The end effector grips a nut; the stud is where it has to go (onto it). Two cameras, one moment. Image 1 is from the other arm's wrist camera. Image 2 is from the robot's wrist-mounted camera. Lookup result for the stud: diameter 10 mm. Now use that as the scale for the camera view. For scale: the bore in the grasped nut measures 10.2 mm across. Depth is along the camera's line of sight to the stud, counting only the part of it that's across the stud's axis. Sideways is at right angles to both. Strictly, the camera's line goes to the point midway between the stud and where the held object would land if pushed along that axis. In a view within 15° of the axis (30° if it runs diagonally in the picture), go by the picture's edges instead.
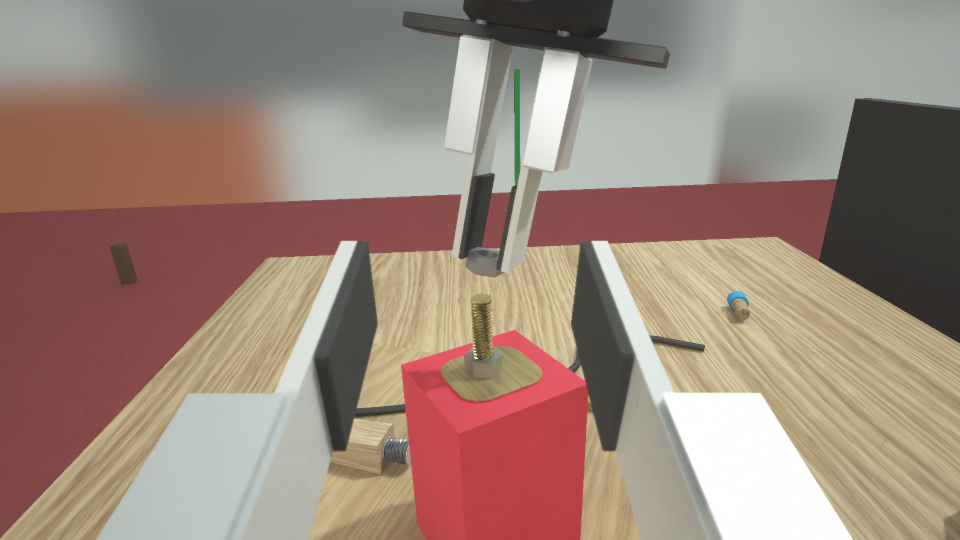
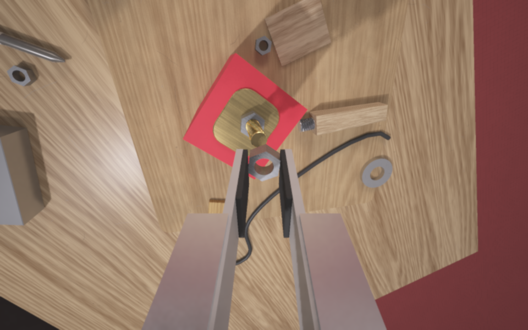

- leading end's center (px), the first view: x=484, y=270
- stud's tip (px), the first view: x=481, y=297
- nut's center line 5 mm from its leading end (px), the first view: x=486, y=260
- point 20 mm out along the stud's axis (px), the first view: x=479, y=257
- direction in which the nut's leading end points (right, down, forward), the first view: [-0.17, 0.93, 0.34]
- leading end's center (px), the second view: x=263, y=158
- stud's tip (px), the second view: x=259, y=140
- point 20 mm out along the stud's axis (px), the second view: x=265, y=152
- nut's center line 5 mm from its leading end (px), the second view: x=263, y=163
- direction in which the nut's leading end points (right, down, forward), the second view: [0.00, -0.53, 0.85]
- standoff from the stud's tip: 10.8 mm
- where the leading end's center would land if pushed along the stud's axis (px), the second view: x=260, y=151
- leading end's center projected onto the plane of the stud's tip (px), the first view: x=485, y=291
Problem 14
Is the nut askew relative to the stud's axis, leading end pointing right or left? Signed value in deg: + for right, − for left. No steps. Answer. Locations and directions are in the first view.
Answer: -12
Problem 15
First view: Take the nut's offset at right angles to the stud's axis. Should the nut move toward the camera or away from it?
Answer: toward
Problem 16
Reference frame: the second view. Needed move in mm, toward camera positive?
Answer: 6.9 mm
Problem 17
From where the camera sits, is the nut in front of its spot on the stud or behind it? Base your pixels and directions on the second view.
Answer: behind
